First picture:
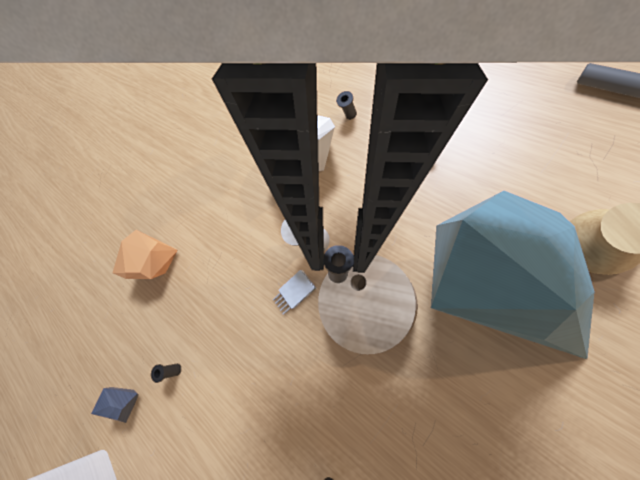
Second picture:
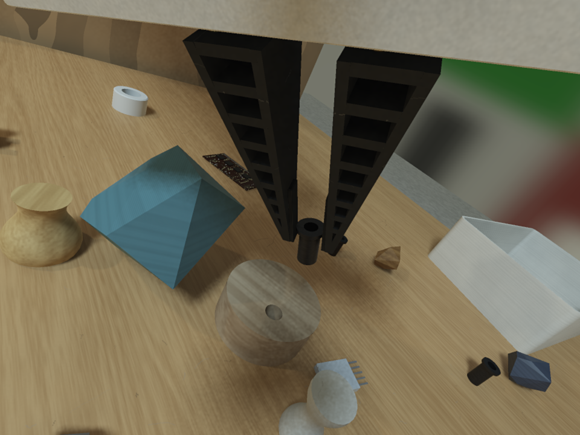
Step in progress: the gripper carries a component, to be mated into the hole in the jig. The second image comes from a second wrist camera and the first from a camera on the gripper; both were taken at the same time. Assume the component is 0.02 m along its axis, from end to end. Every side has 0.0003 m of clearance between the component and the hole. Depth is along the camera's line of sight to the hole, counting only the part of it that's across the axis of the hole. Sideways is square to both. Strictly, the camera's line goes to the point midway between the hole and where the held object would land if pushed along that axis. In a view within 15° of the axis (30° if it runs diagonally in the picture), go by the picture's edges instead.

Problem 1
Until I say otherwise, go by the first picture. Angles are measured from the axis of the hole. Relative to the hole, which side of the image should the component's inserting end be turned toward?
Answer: Right
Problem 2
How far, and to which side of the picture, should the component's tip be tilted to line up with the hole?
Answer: 17.7° to the right
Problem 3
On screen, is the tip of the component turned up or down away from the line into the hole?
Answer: down
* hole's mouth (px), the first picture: (358, 282)
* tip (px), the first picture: (338, 273)
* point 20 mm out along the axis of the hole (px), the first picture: (350, 279)
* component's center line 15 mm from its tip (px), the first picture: (338, 263)
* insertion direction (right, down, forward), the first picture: [0.35, 0.22, 0.91]
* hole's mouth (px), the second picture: (273, 312)
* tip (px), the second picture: (307, 257)
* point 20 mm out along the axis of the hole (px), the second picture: (287, 289)
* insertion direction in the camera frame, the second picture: [-0.40, 0.77, 0.49]
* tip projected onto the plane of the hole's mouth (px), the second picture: (273, 312)
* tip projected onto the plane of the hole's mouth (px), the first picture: (358, 282)
